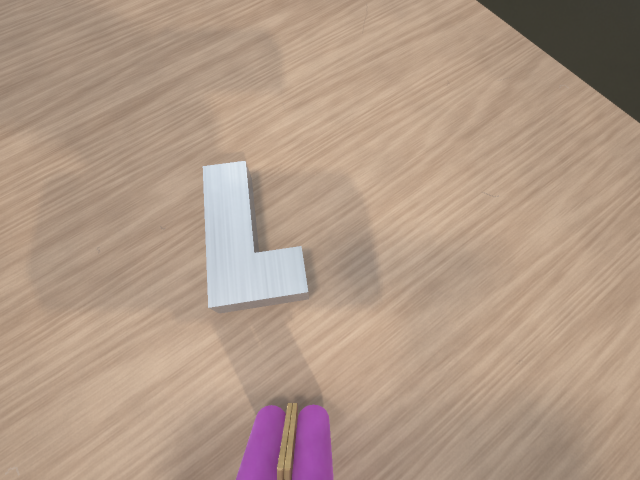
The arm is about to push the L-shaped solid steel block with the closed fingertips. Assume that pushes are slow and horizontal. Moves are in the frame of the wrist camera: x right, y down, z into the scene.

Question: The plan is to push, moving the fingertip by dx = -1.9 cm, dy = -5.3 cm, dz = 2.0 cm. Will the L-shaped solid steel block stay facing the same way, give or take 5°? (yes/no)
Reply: yes
